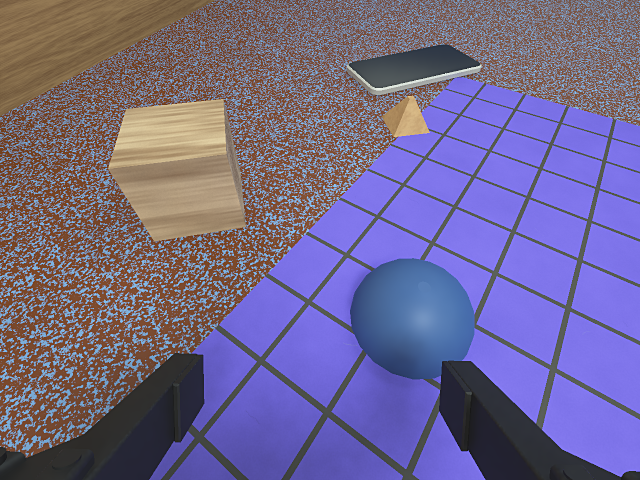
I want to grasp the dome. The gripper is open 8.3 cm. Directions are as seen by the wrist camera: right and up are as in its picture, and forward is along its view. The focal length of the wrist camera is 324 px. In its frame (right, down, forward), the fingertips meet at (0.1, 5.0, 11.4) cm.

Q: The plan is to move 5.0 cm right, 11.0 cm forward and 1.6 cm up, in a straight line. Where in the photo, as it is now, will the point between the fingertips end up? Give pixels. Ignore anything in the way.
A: (392, 288)

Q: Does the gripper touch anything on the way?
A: Yes

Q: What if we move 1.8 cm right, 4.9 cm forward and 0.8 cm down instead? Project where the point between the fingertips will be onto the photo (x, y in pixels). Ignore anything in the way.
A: (357, 355)

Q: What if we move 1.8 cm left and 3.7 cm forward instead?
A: (283, 347)
